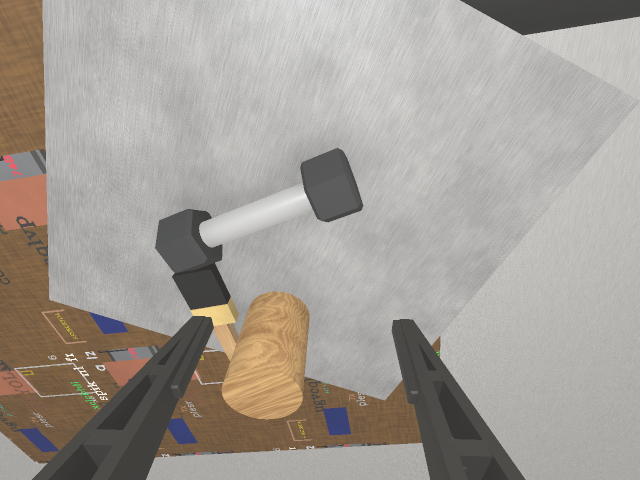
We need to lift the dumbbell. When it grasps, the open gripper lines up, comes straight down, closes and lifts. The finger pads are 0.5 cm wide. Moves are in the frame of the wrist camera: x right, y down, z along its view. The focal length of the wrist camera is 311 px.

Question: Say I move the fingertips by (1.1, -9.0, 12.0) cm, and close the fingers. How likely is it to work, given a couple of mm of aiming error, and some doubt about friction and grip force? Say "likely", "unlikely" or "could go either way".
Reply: unlikely

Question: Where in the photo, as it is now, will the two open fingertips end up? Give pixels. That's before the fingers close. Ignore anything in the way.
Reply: (283, 159) and (369, 159)

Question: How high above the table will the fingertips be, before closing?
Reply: 3.2 cm
